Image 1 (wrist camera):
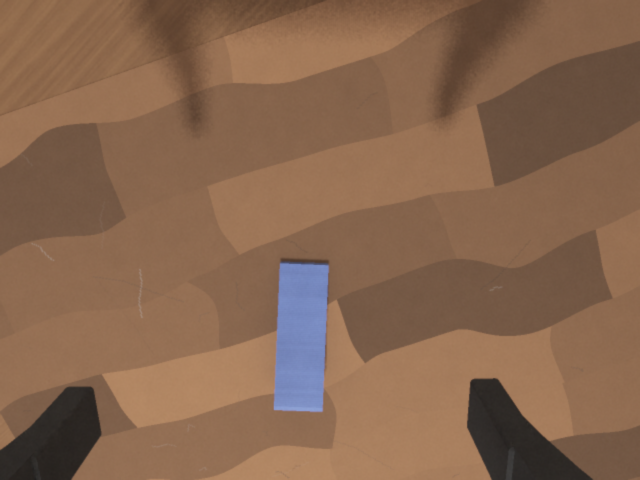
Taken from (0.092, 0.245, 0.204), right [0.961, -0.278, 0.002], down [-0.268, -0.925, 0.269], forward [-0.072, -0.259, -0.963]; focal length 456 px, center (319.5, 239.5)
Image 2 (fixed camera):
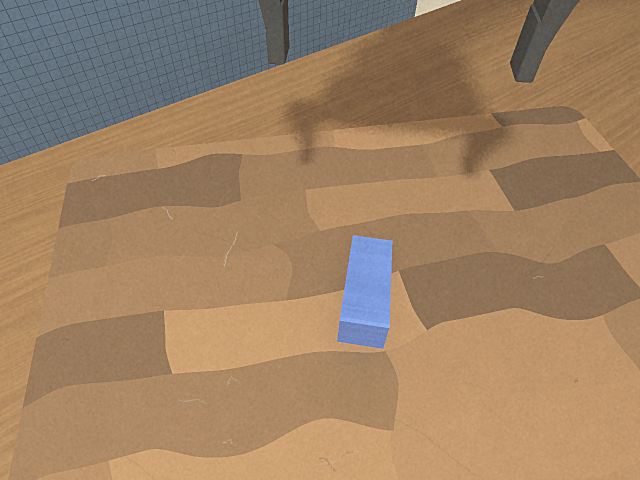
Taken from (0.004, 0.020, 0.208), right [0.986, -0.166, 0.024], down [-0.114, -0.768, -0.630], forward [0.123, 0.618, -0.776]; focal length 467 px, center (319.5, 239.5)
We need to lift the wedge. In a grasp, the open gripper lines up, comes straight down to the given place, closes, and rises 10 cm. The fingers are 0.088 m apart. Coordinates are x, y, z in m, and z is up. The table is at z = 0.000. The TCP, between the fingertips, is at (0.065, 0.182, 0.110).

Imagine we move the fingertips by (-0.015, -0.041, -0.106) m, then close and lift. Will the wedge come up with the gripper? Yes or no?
Yes

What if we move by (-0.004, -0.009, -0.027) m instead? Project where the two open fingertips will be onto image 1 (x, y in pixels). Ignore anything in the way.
(141, 381) and (433, 375)
